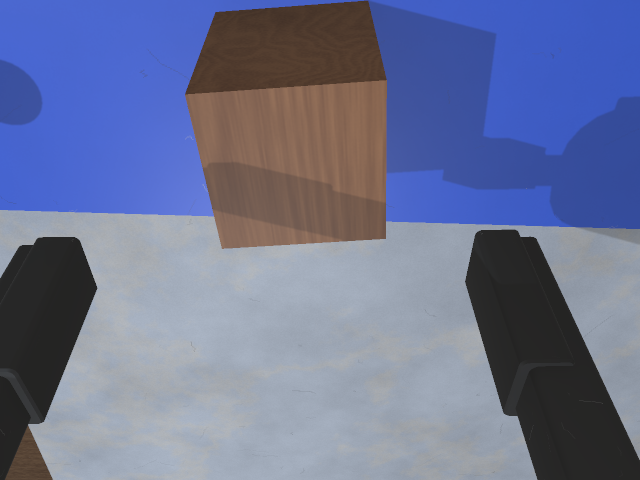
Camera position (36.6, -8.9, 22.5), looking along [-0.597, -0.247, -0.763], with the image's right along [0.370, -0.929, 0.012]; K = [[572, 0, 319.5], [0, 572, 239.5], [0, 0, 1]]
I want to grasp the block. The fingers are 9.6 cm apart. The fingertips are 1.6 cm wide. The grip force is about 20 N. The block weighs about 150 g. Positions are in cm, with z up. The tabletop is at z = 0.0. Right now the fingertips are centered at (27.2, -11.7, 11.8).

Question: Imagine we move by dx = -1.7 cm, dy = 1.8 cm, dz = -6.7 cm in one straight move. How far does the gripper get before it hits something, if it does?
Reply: About 5.1 cm

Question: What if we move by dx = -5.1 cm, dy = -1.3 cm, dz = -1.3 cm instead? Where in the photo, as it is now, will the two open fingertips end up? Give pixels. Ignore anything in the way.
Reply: (121, 352) and (413, 347)

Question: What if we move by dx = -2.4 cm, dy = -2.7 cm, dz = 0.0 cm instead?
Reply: (173, 346) and (505, 340)

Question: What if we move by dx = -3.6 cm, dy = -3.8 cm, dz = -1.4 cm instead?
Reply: (206, 343) and (502, 338)
